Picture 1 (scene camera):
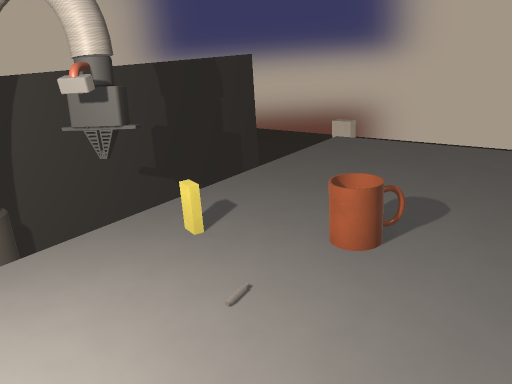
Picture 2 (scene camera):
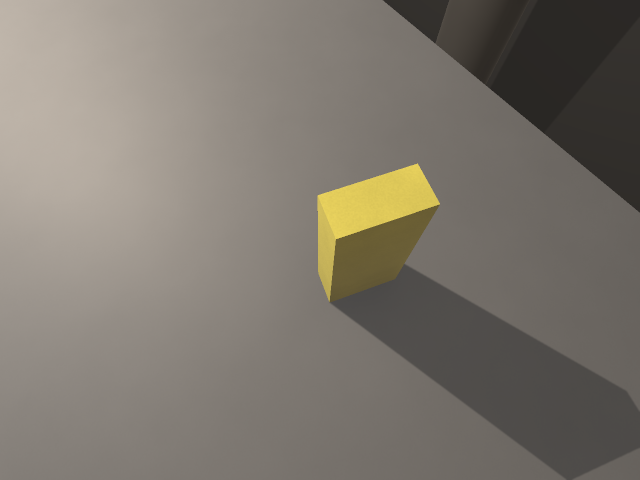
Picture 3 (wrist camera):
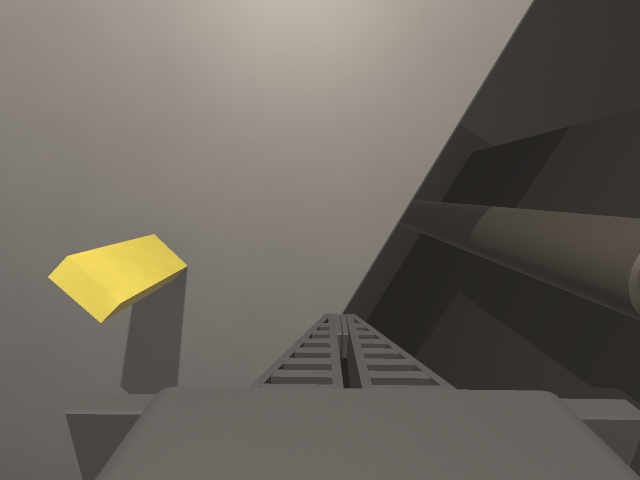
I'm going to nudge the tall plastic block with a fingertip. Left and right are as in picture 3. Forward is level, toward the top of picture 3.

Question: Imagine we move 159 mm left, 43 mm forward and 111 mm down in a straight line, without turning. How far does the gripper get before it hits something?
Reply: About 157 mm
